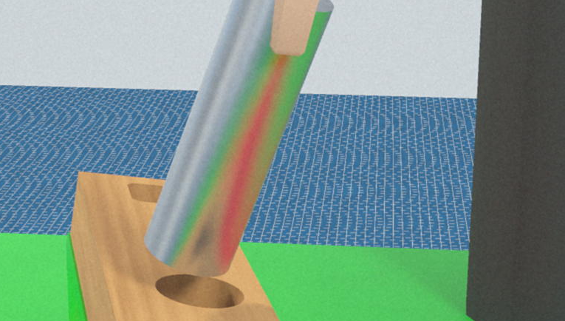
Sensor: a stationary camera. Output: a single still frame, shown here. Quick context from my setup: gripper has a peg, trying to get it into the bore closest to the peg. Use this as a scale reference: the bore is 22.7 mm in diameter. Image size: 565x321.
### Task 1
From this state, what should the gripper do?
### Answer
Tilt the peg's back end 10.9° to the left and 8.3° further from the camera, pivoting on its tip. Shift the peg 5 mm to the right and 1 mm further from the camera. Then push it straight in.
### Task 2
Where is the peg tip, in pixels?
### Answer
(187, 251)
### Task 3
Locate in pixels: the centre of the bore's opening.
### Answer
(199, 290)
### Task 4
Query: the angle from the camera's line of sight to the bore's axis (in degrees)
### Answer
69.7°
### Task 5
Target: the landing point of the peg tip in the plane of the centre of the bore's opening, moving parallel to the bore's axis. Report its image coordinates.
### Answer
(181, 289)
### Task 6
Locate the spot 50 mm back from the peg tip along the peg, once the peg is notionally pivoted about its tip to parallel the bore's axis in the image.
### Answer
(218, 55)
